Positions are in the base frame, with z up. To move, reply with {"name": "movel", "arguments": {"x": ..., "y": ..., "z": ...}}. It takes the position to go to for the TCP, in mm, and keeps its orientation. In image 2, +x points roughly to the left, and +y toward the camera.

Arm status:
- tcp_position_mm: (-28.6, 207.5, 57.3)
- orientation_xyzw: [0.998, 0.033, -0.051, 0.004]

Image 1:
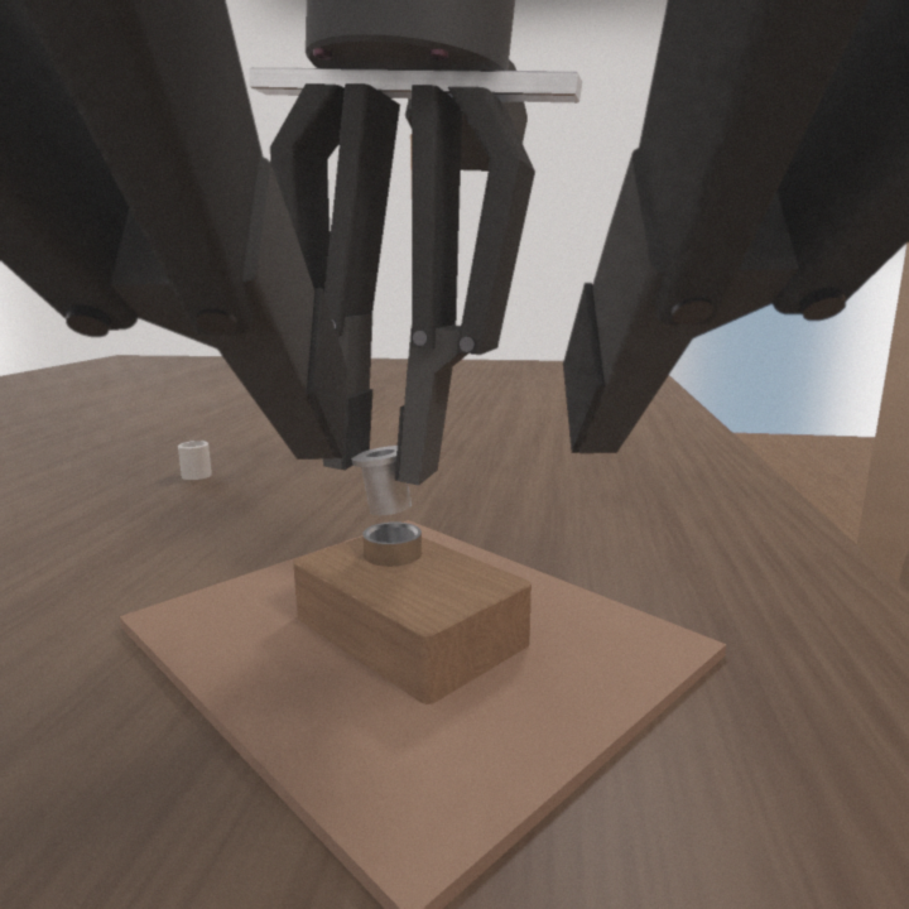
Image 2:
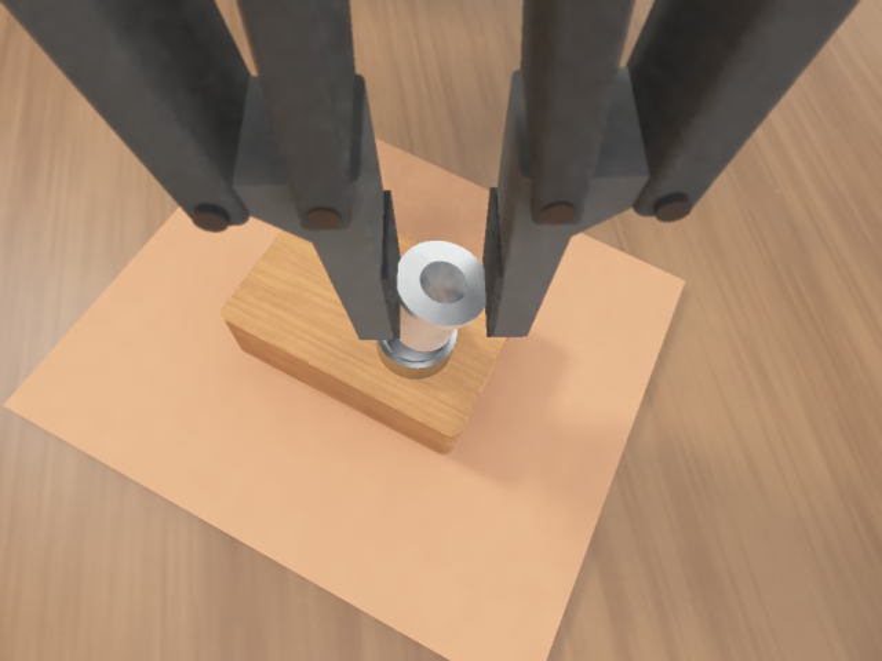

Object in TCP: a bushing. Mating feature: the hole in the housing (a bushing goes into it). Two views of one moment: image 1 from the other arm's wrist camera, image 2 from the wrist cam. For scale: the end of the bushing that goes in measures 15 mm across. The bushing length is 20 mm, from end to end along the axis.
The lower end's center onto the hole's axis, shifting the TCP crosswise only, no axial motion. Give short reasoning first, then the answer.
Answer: Now at (-28.6, 207.5, 57.3)
Move by (1.1, -1.8, 0.0)
x: -28.6 + 1.1 = -27.5
y: 207.5 - 1.8 = 205.7
z: 57.3 + 0.0 = 57.3
Final answer: {"name": "movel", "arguments": {"x": -27.5, "y": 205.7, "z": 57.3}}
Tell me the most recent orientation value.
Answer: [0.998, 0.033, -0.051, 0.004]
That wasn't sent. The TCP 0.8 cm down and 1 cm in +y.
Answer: {"name": "movel", "arguments": {"x": -28.6, "y": 217.5, "z": 49.3}}
